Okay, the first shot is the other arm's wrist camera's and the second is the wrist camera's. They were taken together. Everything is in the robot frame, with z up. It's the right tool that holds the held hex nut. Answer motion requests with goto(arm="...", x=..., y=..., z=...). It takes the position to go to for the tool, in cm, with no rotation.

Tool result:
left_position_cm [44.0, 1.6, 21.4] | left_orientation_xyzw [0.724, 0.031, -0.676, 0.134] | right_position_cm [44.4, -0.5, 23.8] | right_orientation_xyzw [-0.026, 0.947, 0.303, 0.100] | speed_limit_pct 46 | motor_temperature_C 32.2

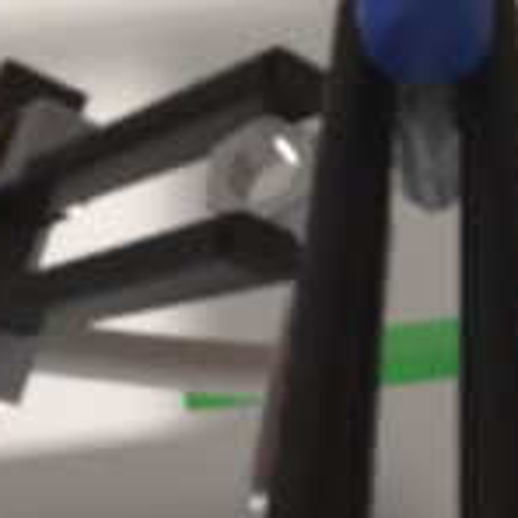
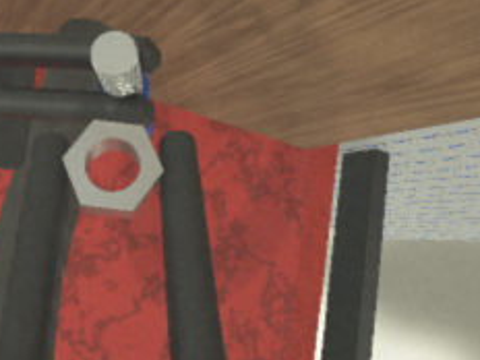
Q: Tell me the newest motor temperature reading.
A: 32.2 C
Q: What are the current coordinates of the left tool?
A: [44.0, 1.6, 21.4]
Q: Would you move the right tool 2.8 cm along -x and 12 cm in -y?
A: goto(arm="right", x=41.6, y=-12.5, z=23.8)
